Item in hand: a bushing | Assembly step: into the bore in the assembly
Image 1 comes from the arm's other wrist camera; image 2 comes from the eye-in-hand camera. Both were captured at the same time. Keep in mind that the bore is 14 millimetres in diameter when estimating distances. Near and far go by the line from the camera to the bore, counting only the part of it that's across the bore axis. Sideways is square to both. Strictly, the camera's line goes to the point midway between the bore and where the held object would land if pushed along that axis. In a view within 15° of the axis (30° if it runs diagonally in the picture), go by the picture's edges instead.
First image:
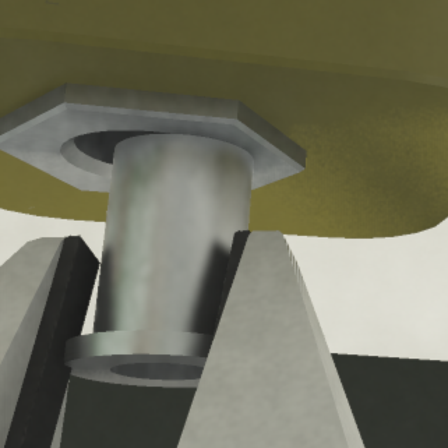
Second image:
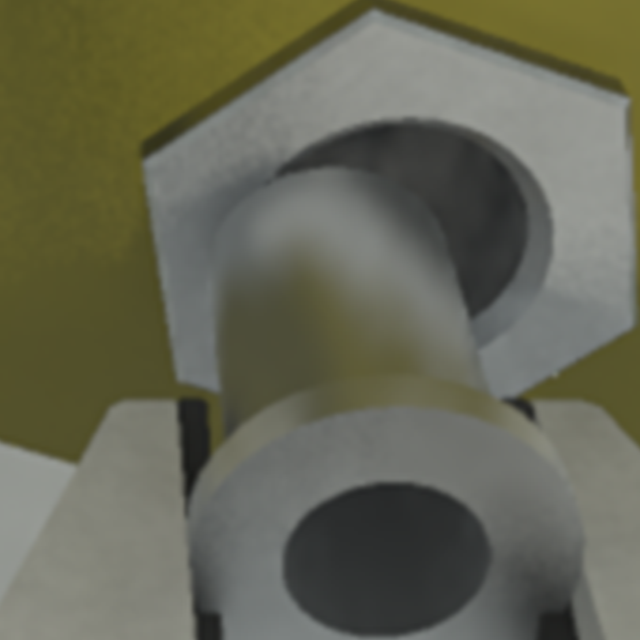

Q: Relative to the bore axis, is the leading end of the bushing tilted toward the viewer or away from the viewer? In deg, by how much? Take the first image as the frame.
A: 0°
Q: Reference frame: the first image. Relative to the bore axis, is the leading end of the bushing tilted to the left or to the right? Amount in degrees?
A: 0°
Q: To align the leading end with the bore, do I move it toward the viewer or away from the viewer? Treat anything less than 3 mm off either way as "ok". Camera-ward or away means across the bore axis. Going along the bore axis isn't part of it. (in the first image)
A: ok
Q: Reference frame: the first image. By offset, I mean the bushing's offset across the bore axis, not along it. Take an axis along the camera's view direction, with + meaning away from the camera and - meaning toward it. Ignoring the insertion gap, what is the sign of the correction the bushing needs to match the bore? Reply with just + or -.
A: +
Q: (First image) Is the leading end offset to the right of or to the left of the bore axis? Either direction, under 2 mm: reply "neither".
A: right
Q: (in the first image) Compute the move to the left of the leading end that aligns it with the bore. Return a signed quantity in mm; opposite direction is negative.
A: 3
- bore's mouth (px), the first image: [152, 159]
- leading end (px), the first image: [185, 156]
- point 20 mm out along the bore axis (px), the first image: [129, 369]
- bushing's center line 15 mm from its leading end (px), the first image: [169, 312]
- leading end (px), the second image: [326, 268]
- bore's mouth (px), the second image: [396, 250]
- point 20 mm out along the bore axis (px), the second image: [469, 534]
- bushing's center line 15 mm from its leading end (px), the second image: [368, 473]
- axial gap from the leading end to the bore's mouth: 0 mm
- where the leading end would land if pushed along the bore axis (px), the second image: [326, 266]
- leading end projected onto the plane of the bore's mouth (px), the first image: [185, 154]
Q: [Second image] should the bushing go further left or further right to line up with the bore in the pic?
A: further right
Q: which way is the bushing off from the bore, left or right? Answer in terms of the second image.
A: left
